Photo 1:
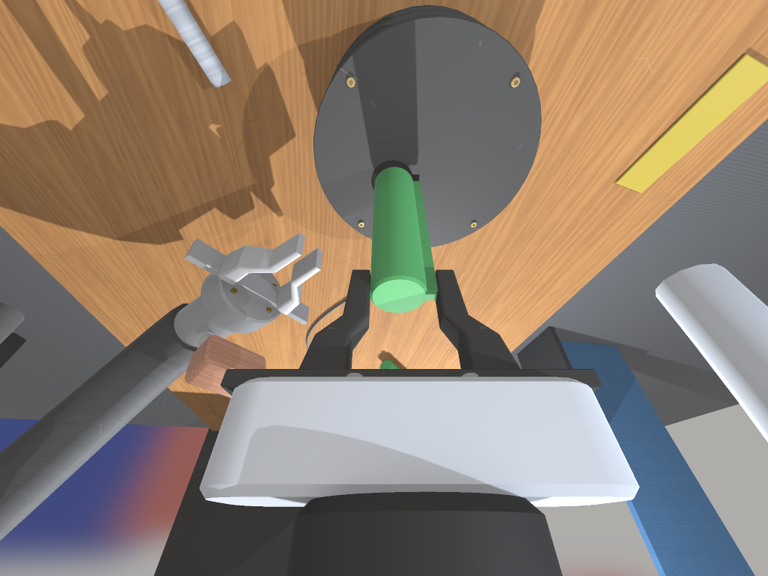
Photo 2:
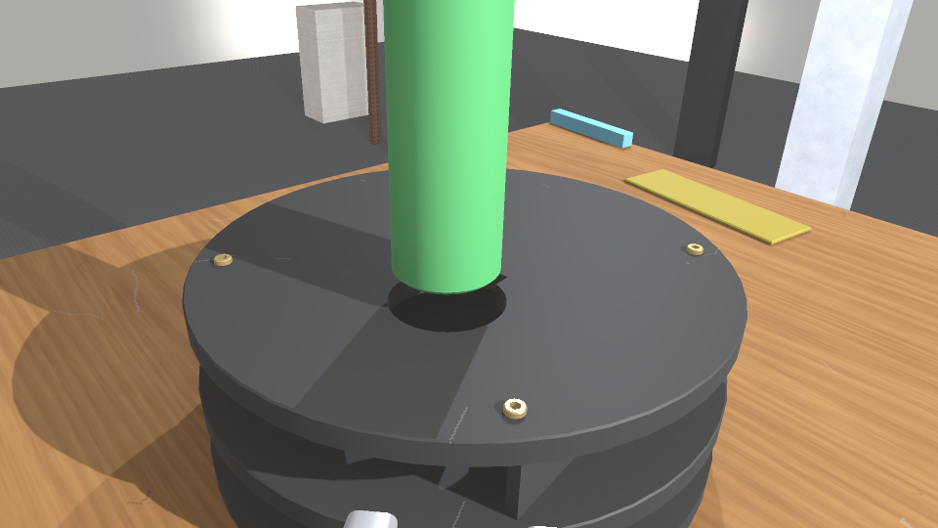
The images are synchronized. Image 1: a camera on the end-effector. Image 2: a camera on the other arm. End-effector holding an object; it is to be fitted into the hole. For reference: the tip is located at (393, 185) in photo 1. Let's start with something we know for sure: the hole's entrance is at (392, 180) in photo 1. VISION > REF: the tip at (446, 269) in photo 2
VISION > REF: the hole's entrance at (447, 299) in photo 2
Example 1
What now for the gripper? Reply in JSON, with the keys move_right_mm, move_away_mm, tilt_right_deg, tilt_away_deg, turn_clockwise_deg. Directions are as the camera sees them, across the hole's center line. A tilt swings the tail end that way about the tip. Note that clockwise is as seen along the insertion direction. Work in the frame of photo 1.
{"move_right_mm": -1.0, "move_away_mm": 1.0, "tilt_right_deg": 0, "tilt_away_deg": 0, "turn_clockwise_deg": 0}
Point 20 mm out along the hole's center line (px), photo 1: (392, 197)
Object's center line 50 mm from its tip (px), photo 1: (395, 233)
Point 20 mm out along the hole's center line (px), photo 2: (447, 220)
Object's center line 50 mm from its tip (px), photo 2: (448, 46)
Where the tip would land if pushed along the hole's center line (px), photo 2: (446, 296)
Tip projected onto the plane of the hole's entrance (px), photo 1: (393, 179)
